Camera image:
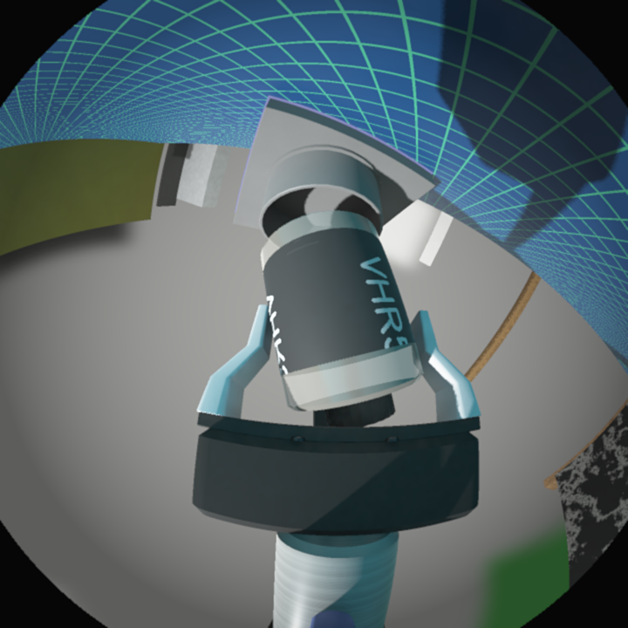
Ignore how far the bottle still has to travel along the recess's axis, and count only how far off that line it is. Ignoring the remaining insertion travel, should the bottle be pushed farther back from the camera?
No.

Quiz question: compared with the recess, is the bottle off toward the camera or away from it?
Away from it

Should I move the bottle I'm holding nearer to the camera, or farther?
I should move it nearer.

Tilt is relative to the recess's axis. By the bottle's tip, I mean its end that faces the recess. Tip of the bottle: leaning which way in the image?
Left

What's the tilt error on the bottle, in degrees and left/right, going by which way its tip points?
14.9° left

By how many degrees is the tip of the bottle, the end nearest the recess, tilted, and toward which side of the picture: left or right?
14.9° to the left
